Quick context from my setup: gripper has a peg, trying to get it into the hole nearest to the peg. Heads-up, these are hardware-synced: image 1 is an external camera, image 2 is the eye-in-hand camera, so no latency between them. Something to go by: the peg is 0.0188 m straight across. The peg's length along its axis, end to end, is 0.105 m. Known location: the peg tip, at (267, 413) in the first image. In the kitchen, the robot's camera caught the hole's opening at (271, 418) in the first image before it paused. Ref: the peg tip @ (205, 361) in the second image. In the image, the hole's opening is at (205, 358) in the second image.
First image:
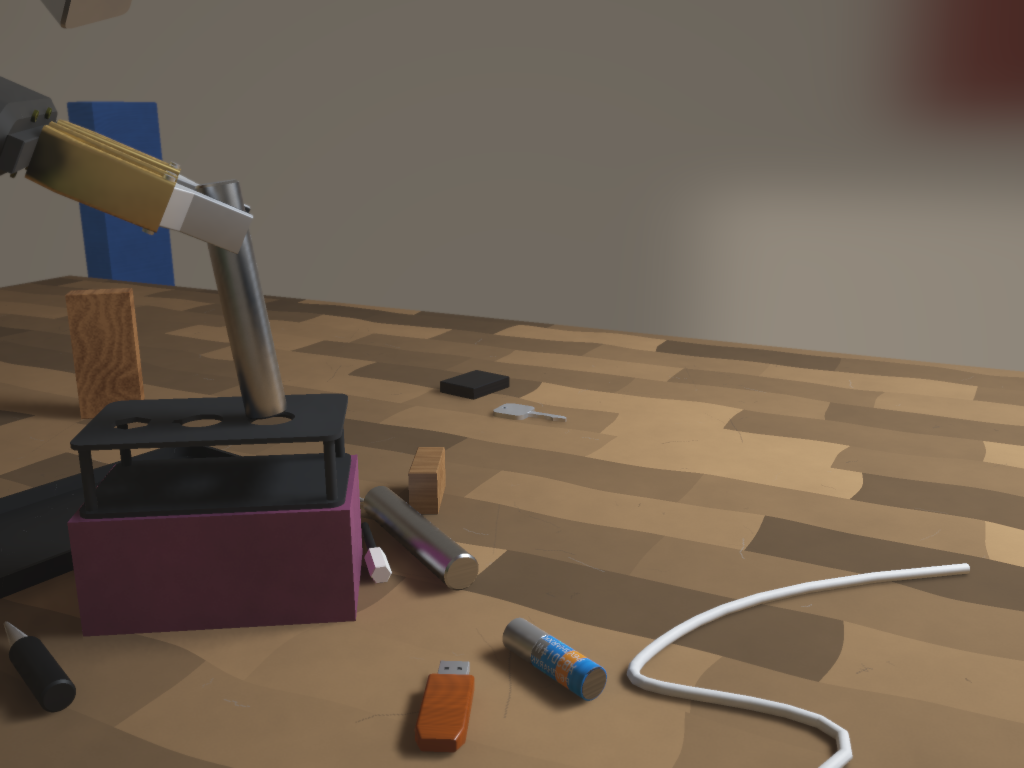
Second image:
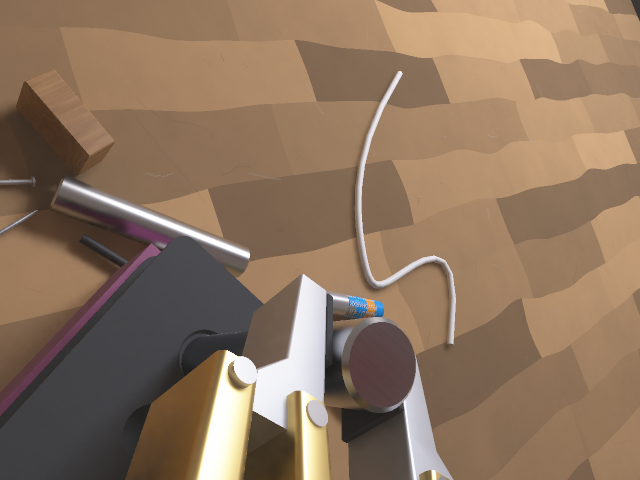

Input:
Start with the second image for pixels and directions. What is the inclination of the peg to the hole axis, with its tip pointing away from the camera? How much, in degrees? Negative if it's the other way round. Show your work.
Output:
If it were straight, the peg would be seen about 25° from end-on
It's seen about 19° from end-on
Its back end leans 25 - 19 = 6° towards the camera, so its tip points away from the camera
Answer: 6

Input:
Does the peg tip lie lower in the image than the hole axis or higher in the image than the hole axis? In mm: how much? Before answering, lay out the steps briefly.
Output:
Tip at (205, 361), hole at (205, 358)
Gap along the axis ≈ 2.3 mm
Pushed straight in, it lands at (203, 362)
Its miss has a component of 3.4 px down in the image
Scale that way ≈ 2.75 px/mm
Offset = 3.4 / 2.75 = 1.2 mm
Answer: Lower, 1.2 mm

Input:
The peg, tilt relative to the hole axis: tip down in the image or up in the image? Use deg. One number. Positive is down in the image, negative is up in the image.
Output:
-5

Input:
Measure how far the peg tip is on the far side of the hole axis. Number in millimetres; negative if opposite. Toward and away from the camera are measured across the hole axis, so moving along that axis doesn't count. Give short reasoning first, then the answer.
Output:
The second image: tip at (205, 361), hole at (205, 358)
The first image: tip at (267, 413), hole at (271, 418)
Let g be the gap along the axis, d the offset away from the second image's camera, and s the offset downward in the second image
s ≈ 1.2 mm
In the second image it looks 0.0 mm out along the axis: 0.42 g + 0.91 d - 0.01 s = 0.0
In the first image it looks 2.2 mm out along the axis: 0.96 g - 0.22 d - 0.2 s = 2.2
Solving: g = 2.3 mm, d = -1.0 mm
Answer: -1.0
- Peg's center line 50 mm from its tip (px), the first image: (244, 307)
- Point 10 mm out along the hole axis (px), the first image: (269, 397)
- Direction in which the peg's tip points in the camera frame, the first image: [0.14, 0.95, 0.27]
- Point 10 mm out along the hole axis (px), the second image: (216, 355)
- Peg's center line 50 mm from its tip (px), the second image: (264, 362)
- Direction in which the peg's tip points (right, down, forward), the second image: [-0.52, 0.19, 0.83]
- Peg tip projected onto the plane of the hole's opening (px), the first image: (267, 418)
